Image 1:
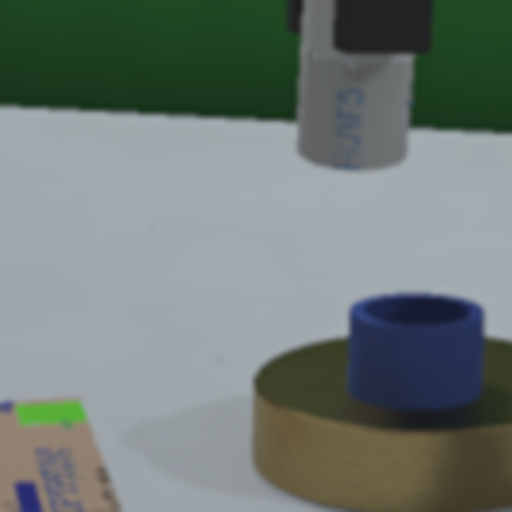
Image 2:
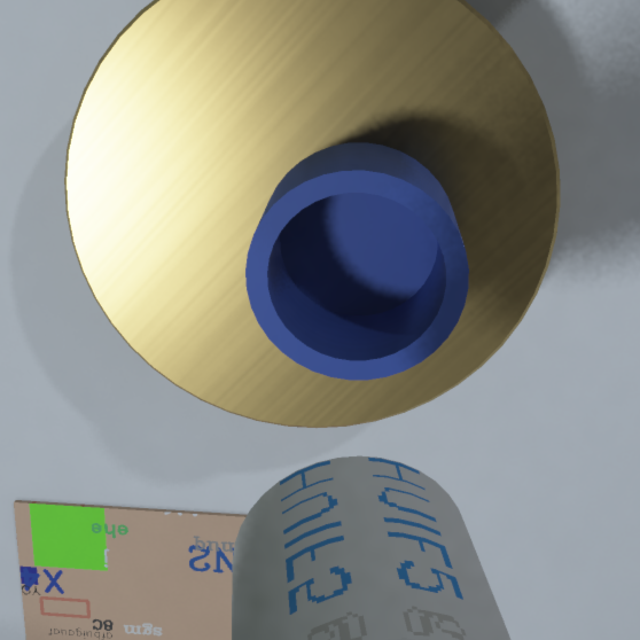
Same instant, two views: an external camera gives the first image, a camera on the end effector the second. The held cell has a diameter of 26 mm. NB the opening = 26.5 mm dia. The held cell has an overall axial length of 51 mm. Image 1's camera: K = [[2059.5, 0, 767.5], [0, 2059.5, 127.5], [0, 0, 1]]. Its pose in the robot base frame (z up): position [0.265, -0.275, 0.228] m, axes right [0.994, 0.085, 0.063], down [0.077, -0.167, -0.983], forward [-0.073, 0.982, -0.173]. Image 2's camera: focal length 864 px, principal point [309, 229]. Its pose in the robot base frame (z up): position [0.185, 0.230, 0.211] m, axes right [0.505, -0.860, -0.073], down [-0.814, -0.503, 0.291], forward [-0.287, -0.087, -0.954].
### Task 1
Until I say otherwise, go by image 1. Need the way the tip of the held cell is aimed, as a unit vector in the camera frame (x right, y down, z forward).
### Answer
[-0.12, 0.94, 0.31]
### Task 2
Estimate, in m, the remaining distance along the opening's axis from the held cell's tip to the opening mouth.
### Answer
0.0400 m
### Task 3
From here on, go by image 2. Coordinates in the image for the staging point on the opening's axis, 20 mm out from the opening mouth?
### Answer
[352, 334]
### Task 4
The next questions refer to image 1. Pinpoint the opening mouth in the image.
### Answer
[417, 310]
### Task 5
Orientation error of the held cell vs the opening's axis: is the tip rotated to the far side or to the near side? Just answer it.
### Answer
Far side
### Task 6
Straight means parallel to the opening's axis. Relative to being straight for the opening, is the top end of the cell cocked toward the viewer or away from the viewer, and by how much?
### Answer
Toward the viewer, 8°
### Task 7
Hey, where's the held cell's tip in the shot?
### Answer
[351, 153]
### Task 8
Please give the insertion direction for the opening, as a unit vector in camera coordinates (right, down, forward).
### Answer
[-0.06, 0.98, 0.17]
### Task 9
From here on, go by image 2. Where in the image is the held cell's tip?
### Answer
[351, 557]
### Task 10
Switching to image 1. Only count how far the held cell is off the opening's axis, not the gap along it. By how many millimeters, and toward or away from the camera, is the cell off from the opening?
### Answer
5.4 mm toward the camera.
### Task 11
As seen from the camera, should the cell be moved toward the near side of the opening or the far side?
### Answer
far
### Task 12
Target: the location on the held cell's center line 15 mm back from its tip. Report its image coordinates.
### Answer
[355, 93]
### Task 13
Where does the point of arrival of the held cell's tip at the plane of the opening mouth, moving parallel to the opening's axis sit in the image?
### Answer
[347, 315]
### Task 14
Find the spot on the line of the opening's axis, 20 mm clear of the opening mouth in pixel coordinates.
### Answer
[420, 231]
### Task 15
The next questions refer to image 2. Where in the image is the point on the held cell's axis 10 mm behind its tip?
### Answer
[363, 624]
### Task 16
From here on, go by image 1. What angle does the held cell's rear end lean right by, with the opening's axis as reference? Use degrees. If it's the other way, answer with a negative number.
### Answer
+2
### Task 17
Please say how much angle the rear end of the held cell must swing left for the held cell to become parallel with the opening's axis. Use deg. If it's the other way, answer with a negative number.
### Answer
+2
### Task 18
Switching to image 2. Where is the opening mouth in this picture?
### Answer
[356, 279]
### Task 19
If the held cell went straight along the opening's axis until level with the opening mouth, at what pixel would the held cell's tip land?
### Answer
[358, 387]
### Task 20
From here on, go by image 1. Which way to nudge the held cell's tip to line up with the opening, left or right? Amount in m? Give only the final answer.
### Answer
0.0170 m right
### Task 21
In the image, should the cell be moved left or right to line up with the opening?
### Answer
Right
